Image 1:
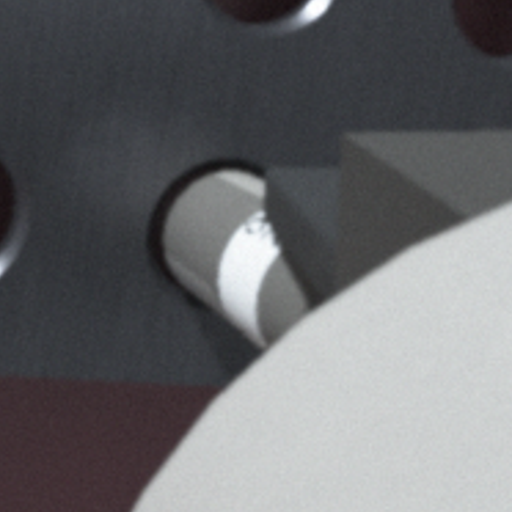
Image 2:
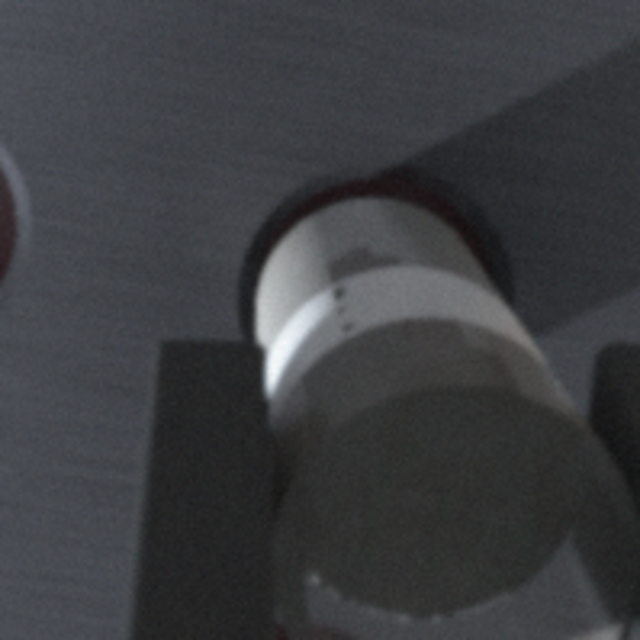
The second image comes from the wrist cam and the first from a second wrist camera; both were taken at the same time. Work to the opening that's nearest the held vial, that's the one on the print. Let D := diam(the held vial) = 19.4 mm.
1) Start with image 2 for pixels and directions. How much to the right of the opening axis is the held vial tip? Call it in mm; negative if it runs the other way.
-0.7
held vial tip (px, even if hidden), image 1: (222, 233)
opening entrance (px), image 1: (221, 235)
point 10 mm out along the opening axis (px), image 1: (246, 251)
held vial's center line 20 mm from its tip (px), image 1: (276, 267)
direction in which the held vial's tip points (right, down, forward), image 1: [-0.23, -0.27, 0.94]
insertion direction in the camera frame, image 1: [-0.23, -0.27, 0.94]
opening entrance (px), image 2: (375, 300)
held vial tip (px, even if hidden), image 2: (369, 306)
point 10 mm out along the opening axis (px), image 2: (387, 334)
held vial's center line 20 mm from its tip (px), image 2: (395, 384)
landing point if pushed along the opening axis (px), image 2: (368, 302)
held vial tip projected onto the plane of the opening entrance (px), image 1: (220, 231)
